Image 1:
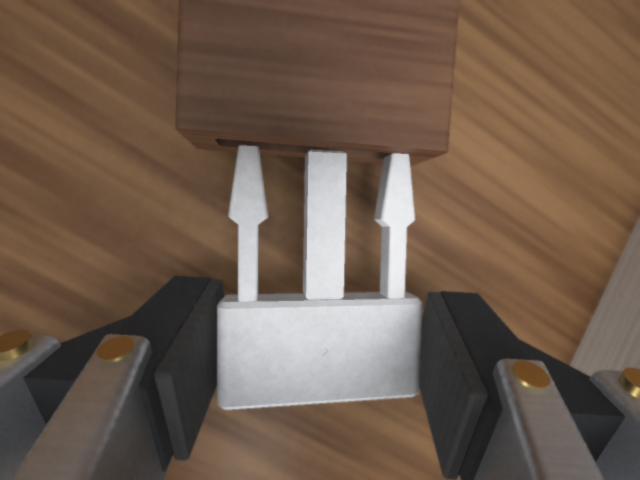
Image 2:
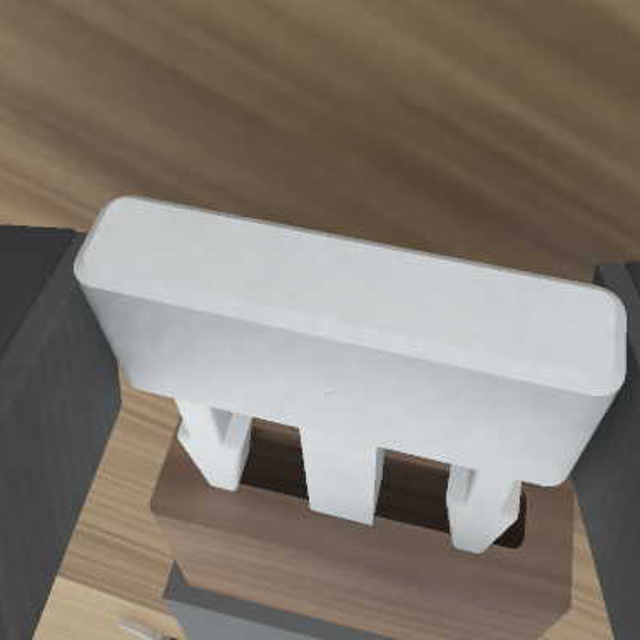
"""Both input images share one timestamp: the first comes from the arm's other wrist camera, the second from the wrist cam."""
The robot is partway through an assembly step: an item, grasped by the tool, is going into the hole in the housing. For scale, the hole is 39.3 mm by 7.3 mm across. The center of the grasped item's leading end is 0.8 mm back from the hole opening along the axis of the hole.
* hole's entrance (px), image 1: [313, 150]
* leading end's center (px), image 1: [325, 152]
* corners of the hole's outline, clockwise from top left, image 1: [213, 138], [410, 154], [397, 160], [219, 146]
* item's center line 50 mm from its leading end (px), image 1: [320, 392]
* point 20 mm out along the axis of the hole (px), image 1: [308, 245]
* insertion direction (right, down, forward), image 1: [0.05, -1.00, -0.06]
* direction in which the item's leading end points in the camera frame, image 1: [0.02, -1.00, -0.05]
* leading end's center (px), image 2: [346, 493]
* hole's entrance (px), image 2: [366, 482]
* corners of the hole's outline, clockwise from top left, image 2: [224, 419], [527, 489], [523, 551], [206, 475]
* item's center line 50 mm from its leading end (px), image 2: [341, 282]
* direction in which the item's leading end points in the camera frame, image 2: [0.02, 0.65, 0.76]
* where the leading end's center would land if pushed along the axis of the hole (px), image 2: [346, 495]
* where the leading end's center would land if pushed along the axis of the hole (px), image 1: [325, 149]
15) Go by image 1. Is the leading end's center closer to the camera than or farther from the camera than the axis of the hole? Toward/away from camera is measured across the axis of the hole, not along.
closer
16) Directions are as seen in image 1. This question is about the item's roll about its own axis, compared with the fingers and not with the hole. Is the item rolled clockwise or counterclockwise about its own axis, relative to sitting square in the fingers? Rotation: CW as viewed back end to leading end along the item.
clockwise
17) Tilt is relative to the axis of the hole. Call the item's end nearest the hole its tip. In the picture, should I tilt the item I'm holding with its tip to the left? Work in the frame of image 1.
No
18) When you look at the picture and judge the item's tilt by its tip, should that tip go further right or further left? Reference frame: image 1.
The tip should go further right.
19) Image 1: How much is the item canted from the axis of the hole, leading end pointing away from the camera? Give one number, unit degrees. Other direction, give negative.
0
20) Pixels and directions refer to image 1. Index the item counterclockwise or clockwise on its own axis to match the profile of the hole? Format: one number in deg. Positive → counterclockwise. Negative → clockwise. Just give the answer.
1
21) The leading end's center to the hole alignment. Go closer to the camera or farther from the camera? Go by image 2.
farther
